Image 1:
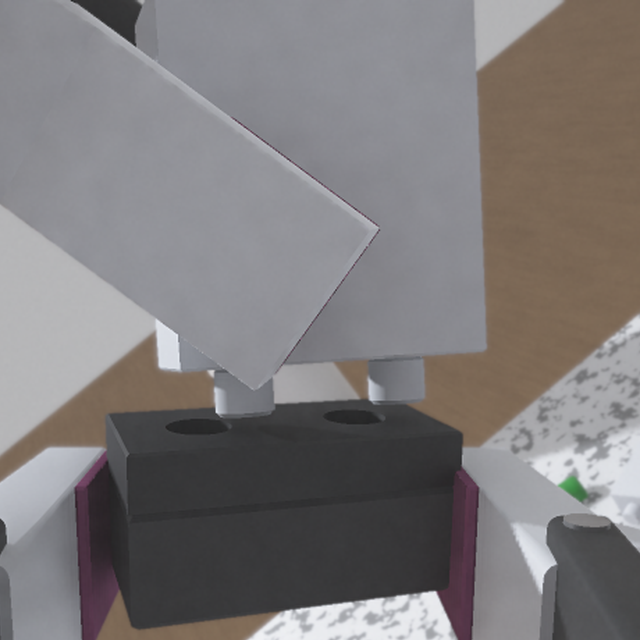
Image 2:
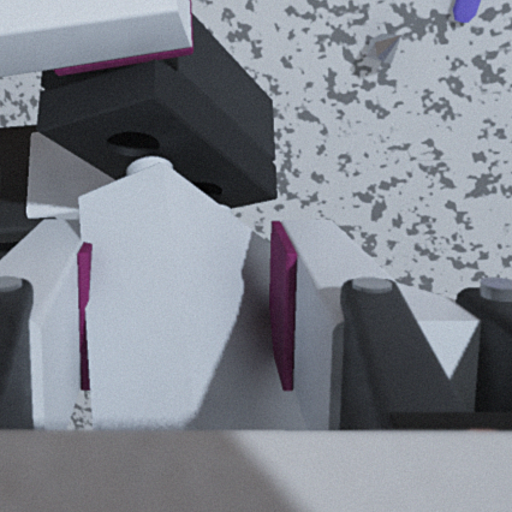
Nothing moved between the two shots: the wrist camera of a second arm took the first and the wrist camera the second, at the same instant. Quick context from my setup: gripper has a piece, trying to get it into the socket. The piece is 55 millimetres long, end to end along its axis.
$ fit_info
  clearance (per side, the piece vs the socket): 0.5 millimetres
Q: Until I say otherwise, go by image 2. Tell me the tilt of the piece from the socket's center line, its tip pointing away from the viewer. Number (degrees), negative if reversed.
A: +6.0
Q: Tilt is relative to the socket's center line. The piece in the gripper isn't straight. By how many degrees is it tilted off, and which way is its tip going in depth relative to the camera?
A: 6.0°, tip away from the camera
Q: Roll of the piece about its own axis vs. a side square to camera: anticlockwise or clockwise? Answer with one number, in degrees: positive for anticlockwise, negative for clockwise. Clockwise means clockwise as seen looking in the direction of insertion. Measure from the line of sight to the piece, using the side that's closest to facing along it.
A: +26.7
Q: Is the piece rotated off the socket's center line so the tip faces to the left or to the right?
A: Left
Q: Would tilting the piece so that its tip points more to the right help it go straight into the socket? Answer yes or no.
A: yes
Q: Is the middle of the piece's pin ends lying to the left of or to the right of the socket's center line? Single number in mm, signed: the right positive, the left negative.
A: +3
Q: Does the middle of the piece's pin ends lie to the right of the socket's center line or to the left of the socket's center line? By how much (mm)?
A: 3 mm right
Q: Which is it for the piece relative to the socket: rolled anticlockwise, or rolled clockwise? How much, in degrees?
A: 0.0°
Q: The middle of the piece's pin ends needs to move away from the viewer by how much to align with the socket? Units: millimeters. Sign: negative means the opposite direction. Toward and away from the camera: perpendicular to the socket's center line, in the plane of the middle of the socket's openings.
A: -6
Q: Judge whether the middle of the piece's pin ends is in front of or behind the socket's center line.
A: Behind
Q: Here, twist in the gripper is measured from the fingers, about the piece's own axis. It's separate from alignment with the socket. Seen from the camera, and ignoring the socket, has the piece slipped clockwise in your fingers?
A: No
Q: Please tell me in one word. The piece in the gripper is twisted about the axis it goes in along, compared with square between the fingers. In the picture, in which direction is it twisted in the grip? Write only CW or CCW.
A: CCW
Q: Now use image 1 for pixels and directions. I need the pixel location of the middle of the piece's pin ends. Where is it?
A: [323, 408]
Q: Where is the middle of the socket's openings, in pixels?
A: [278, 421]
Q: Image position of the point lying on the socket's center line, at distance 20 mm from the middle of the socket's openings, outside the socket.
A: [280, 279]
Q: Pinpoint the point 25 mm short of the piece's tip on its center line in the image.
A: [314, 230]
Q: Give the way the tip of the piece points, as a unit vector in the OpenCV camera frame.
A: [0.06, 0.99, 0.09]
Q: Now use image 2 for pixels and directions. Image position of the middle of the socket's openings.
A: [168, 169]
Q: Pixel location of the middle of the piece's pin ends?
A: [182, 191]
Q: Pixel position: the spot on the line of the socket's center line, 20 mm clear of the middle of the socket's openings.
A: [166, 275]
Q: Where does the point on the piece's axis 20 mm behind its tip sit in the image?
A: [196, 290]
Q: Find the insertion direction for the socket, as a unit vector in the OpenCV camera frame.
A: [0.00, -0.92, 0.40]
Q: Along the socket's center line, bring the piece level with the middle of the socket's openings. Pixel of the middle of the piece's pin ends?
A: [182, 183]
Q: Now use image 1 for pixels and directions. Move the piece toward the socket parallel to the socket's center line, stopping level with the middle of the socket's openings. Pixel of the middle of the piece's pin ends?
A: [323, 420]
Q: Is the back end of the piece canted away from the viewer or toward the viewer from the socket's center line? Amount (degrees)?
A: 8.3° away
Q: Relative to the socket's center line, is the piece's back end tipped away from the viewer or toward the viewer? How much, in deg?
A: 8.3° away
